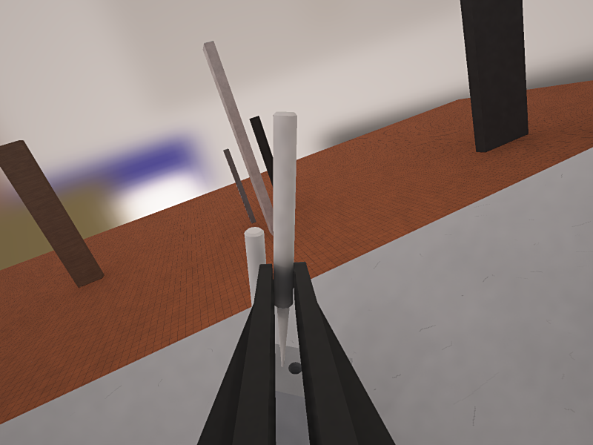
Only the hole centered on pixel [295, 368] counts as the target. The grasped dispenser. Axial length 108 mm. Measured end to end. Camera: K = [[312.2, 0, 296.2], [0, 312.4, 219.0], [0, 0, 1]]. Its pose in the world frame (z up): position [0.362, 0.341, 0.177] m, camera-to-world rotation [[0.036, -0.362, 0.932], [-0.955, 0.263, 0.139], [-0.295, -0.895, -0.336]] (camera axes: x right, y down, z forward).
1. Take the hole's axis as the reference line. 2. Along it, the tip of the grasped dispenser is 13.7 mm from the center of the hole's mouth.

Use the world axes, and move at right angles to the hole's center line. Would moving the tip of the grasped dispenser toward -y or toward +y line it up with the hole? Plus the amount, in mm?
5.1 mm -y

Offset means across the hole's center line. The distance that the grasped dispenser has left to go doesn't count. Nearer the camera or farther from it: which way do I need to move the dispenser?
Farther from it.

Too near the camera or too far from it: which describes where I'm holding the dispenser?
Too near the camera.

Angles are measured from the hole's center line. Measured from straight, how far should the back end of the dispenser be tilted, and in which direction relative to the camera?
4°, toward the camera

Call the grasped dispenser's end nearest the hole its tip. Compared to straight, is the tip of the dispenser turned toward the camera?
Yes

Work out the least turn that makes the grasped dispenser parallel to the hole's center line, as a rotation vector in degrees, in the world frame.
[-2, -4, -1]

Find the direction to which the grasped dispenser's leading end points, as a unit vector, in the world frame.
[-0.01, 0.32, -0.95]

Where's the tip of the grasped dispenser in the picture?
(282, 366)

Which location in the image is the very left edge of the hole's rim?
(288, 368)

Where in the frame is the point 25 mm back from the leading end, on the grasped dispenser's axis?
(283, 320)

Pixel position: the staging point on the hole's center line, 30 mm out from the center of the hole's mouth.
(294, 321)

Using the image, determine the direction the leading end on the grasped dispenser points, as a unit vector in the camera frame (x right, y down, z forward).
[-0.02, 0.93, 0.35]

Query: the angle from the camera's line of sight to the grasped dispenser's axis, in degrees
44

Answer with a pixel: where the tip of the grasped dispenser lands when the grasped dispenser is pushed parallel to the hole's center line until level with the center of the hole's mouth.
(283, 386)

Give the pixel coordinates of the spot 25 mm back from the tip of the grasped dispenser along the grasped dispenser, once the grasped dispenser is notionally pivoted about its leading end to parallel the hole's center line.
(280, 323)
